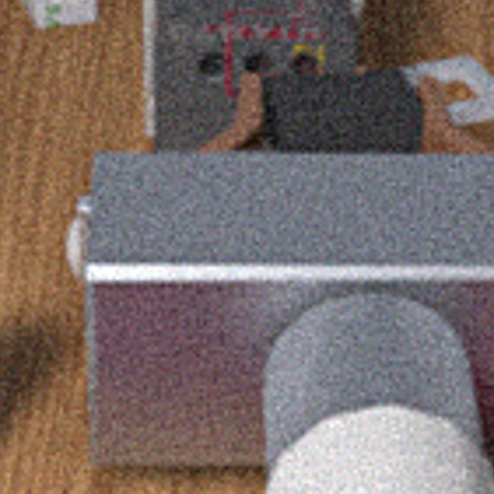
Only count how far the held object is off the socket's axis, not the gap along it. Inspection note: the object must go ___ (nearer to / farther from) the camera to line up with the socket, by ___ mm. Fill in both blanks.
Nearer to, 2.6 mm
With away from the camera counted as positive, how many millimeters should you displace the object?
-2.6 mm
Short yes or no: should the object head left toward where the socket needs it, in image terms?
Yes
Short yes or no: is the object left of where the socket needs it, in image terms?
No
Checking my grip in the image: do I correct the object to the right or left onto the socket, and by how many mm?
Left, 15.1 mm
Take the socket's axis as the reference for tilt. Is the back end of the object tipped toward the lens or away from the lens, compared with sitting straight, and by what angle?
Toward the lens, 6°
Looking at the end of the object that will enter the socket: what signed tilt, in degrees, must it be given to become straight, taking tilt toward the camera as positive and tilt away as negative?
6°
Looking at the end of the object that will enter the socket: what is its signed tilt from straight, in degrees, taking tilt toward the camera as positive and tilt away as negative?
-6°
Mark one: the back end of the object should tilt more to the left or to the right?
left
